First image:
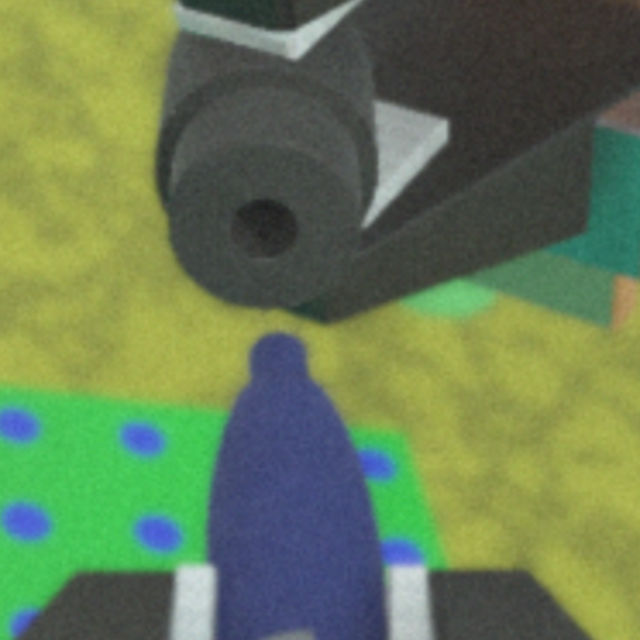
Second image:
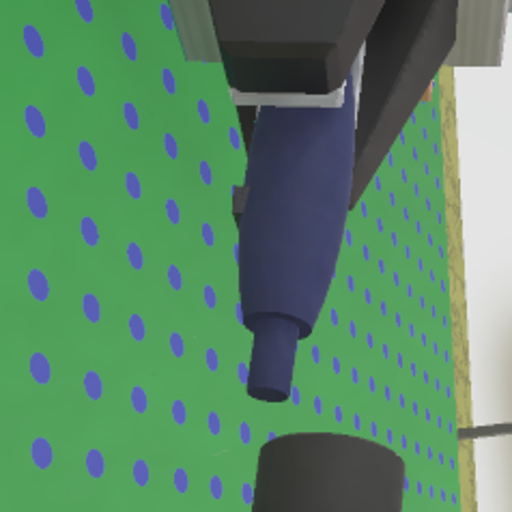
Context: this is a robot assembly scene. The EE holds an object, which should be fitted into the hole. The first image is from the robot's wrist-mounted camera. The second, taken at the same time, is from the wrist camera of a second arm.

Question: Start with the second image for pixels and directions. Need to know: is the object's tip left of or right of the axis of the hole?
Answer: Left

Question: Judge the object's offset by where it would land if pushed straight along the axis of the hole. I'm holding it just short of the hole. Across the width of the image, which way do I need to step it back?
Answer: To the right.
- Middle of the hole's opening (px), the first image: [264, 230]
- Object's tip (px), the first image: [277, 355]
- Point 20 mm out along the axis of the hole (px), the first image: [259, 396]
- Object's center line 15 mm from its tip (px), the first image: [287, 484]
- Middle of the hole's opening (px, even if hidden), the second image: [332, 457]
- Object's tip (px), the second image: [267, 395]
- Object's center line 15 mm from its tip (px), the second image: [287, 253]
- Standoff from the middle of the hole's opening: 5.6 mm
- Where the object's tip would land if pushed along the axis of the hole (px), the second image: [260, 448]
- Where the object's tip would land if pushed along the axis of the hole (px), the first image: [278, 312]
